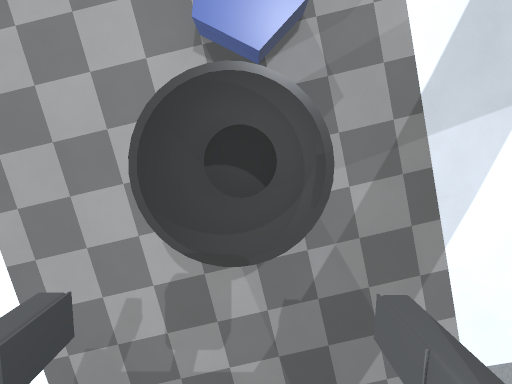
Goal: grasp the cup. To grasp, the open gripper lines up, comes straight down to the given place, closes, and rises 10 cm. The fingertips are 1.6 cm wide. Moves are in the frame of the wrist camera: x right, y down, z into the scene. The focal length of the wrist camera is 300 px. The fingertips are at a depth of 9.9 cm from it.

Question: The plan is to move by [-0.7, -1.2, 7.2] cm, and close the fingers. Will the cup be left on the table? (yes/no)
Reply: yes

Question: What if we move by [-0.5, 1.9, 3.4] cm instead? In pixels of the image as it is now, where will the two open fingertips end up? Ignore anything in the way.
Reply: [108, 325] and [332, 326]
